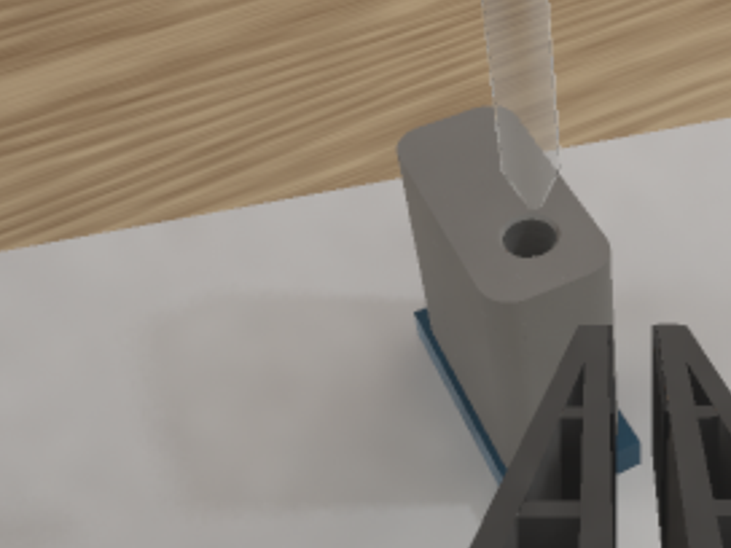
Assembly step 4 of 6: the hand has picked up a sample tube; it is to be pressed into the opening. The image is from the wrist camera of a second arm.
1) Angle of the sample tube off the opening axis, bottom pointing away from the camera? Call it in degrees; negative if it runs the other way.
-0.1
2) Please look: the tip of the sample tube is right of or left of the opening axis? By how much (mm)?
1.6 mm right
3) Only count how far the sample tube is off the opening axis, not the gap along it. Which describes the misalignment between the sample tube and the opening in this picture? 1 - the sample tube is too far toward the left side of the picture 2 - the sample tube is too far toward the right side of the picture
2
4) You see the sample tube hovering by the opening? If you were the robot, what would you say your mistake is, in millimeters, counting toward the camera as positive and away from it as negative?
+21.7 mm
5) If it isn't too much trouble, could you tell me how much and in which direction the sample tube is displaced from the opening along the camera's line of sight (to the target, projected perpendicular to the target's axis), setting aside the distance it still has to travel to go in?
21.7 mm toward the camera
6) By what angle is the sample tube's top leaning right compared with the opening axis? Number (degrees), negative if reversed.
0.1
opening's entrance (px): [529, 235]
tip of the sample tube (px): [534, 204]
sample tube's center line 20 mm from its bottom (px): [526, 115]
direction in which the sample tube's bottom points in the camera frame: [0.03, 0.75, 0.66]
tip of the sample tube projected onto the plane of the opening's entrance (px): [545, 315]
